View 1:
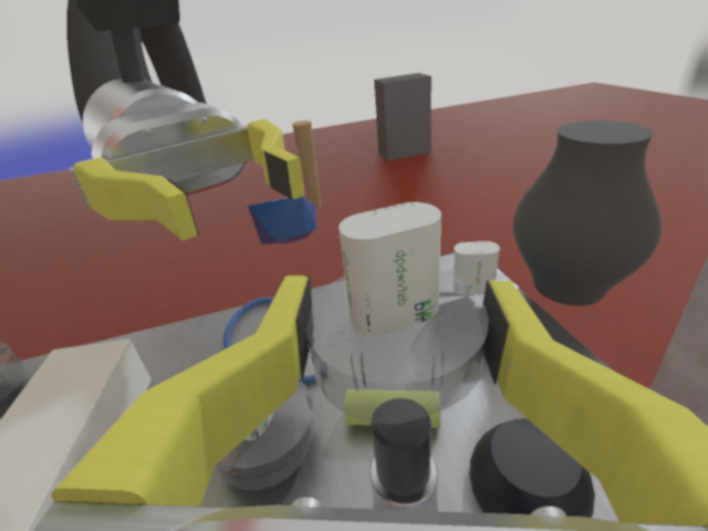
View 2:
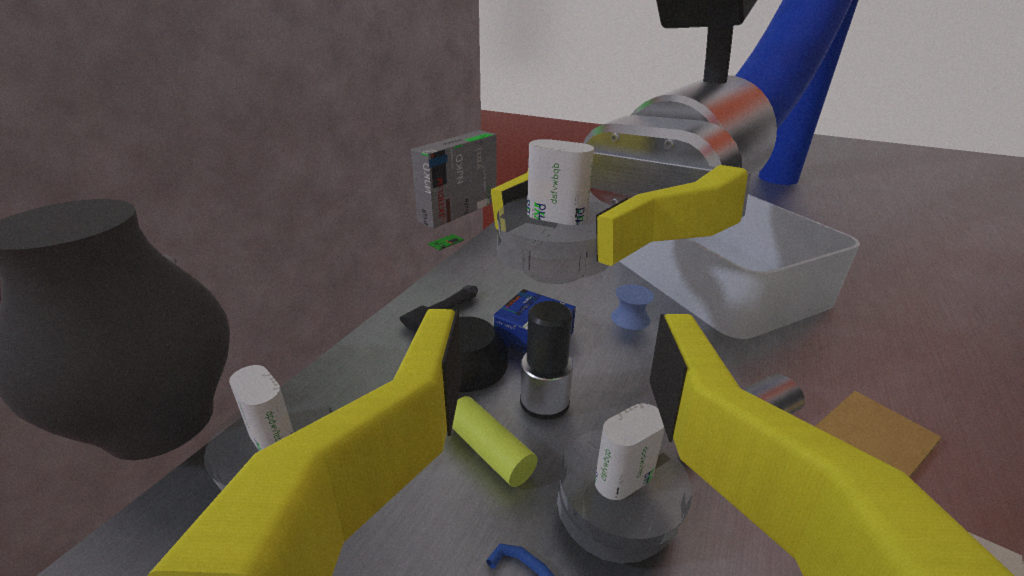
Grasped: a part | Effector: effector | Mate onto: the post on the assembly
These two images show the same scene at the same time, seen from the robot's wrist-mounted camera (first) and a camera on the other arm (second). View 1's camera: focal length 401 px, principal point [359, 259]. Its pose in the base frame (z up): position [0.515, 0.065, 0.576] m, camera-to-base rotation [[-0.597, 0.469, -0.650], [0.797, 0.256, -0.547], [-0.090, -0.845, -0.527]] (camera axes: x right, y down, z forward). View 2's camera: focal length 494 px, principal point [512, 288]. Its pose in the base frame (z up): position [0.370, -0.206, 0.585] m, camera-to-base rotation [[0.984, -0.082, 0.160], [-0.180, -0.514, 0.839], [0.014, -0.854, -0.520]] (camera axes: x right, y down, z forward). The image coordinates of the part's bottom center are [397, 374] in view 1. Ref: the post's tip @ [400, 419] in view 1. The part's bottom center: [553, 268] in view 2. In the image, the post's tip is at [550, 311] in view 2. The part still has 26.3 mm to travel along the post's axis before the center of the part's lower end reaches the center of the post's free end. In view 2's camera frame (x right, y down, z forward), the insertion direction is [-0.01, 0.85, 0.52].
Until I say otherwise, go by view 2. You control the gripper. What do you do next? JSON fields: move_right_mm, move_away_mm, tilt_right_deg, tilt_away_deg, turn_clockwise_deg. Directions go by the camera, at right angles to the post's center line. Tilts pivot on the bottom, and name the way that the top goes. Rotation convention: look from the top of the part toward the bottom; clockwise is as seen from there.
{"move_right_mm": -0.2, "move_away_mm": -0.2, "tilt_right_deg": 0, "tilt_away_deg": 0, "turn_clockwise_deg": 0}
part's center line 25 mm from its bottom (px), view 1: [395, 321]
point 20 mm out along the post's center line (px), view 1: [398, 385]
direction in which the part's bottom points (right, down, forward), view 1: [0.08, 0.85, 0.53]
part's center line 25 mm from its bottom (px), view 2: [556, 222]
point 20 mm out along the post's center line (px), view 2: [552, 279]
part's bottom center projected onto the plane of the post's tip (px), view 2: [551, 310]
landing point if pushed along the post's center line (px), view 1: [400, 420]
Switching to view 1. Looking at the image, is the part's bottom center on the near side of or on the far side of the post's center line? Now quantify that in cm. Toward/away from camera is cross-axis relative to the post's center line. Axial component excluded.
near side, 0.02 cm
